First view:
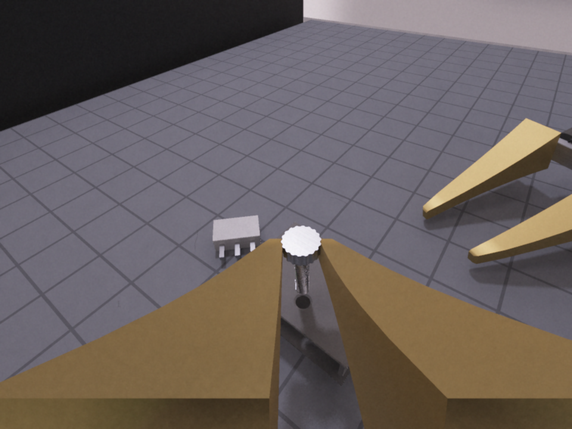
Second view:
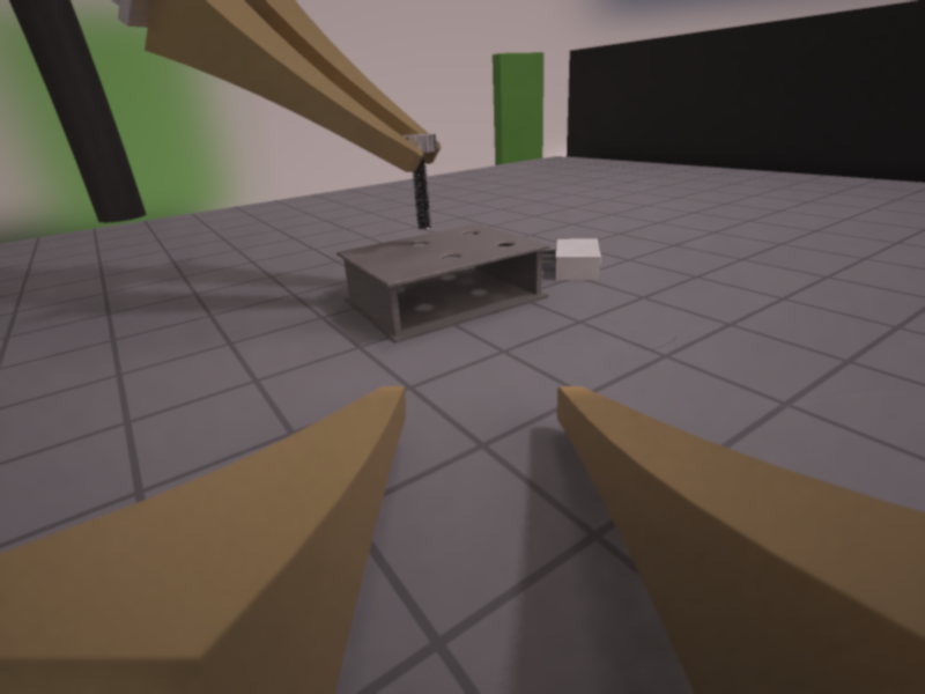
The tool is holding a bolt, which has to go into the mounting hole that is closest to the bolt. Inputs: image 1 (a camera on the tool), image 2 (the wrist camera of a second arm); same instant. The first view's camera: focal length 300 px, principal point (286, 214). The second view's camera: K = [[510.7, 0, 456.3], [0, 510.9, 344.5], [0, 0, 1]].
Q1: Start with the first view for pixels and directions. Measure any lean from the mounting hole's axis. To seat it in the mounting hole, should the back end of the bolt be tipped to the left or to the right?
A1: right
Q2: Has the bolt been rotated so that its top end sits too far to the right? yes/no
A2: no
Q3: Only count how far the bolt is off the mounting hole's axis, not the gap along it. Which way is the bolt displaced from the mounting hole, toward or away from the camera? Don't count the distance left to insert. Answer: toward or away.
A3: away
